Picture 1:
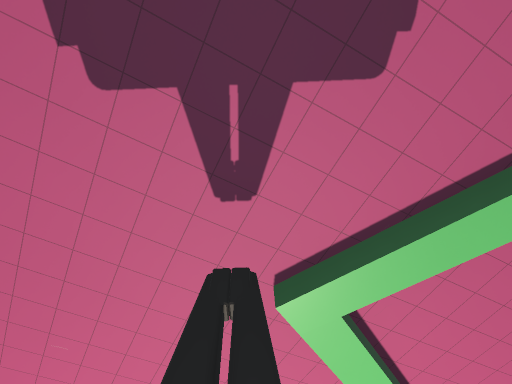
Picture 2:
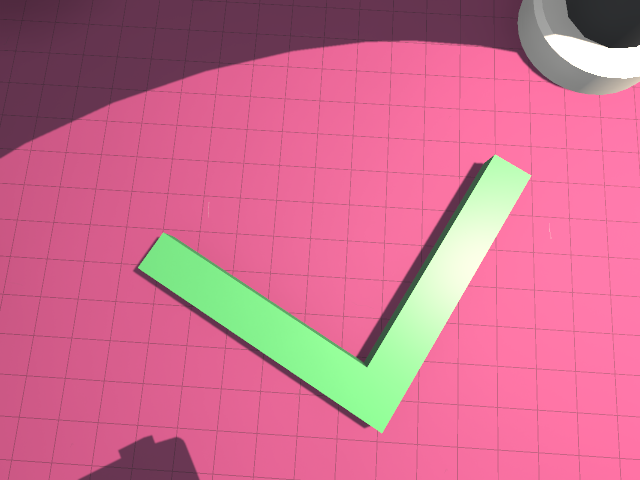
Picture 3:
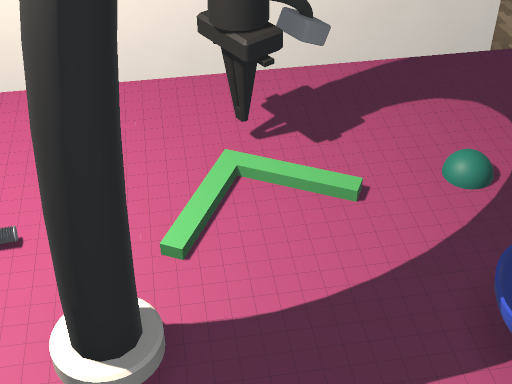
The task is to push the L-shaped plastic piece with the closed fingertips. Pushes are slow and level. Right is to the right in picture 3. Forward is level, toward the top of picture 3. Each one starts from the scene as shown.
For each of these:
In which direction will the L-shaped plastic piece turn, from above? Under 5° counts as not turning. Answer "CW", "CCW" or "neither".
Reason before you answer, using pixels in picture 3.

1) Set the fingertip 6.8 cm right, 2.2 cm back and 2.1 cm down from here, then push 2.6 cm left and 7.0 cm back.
Center of mass: (248, 189)
Path: (303, 145) to (282, 185)
Looking along the push, its line passes 3.0 cm left of the center of mass.
Pushing on the left turns it clockwise.
Answer: CW

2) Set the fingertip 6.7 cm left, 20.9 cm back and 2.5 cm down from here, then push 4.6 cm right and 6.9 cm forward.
Center of mass: (248, 189)
Path: (163, 270) to (217, 219)
The line of the push goes through the center of mass.
That leaves almost no lever to turn it.
Answer: neither

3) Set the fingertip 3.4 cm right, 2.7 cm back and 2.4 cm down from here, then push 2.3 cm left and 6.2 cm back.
Center of mass: (248, 189)
Path: (272, 149) to (251, 185)
The line of the push goes through the center of mass.
That leaves almost no lever to turn it.
Answer: neither
